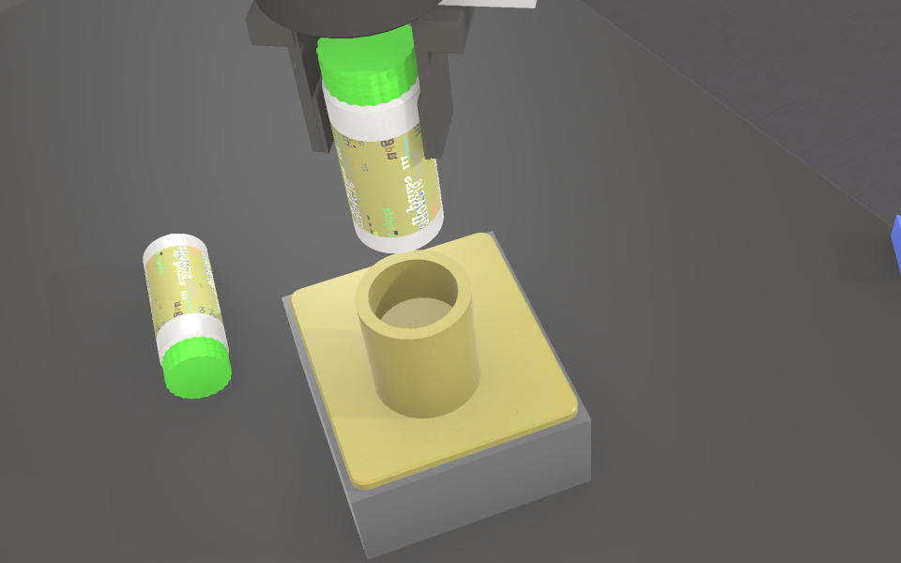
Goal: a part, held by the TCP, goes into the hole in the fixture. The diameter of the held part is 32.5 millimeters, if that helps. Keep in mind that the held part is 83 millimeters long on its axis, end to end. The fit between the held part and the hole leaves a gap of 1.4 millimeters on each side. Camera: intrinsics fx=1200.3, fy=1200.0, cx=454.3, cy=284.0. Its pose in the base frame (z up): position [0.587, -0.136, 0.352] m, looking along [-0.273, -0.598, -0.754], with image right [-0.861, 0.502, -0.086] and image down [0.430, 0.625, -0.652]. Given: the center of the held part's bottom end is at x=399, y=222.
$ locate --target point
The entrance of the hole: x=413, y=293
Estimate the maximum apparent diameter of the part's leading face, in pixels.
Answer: 78
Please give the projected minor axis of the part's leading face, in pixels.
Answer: 58
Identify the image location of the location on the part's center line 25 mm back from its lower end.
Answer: x=390, y=174
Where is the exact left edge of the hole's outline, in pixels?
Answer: x=368, y=301
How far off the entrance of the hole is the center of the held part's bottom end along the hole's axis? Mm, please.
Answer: 40.8 mm
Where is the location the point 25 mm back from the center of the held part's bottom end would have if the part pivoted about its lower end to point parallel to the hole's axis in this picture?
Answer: x=390, y=172
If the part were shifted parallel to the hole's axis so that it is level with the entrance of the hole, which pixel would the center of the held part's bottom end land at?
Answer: x=412, y=295
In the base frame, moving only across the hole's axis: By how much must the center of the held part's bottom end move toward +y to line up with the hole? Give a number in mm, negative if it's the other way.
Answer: -0.9
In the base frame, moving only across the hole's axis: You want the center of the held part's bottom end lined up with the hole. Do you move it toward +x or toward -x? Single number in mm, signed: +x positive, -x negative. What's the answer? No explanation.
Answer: -0.8
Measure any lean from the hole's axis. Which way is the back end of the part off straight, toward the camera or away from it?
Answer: Toward the camera, by 2.0°.
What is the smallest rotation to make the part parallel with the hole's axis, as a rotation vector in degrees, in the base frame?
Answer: [2, -1, 0]
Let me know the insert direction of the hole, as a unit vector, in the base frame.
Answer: [0.00, 0.00, -1.00]
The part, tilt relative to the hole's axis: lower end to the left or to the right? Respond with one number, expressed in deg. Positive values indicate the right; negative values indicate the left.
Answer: 0.5
